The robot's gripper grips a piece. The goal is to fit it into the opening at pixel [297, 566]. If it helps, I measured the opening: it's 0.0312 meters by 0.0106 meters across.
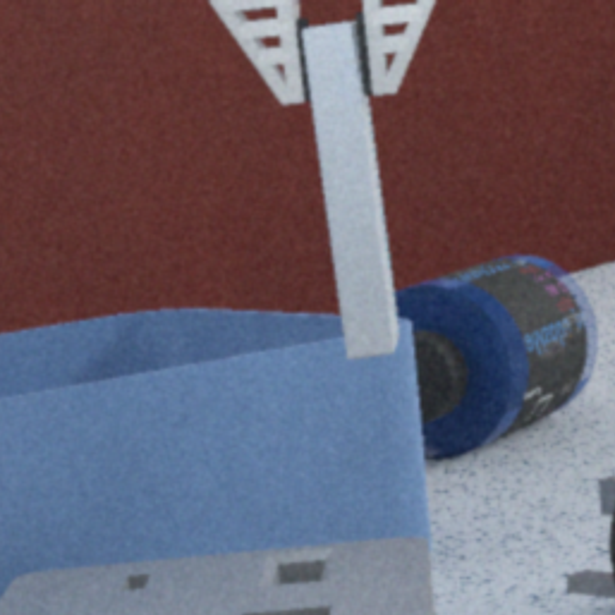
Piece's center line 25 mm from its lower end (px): [357, 226]
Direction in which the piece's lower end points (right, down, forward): [0.13, 0.94, 0.30]
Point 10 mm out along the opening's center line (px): [292, 520]
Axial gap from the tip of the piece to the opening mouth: 44.2 mm
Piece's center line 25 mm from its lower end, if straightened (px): [362, 226]
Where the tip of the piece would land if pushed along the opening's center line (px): [394, 555]
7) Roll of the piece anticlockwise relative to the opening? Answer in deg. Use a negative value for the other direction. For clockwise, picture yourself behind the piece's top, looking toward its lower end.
-1.2
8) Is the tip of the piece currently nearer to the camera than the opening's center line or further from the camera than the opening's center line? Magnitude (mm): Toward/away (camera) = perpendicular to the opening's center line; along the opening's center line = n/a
Can't tell exactly from this view: somewhere between 2.0 mm nearer and 10.0 mm further. I'd look again from closer, or from another side.
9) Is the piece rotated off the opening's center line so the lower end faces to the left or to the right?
Right
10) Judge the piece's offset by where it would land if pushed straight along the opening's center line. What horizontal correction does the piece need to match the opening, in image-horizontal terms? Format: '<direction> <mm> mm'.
left 21.0 mm
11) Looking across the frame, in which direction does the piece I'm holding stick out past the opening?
To the right.
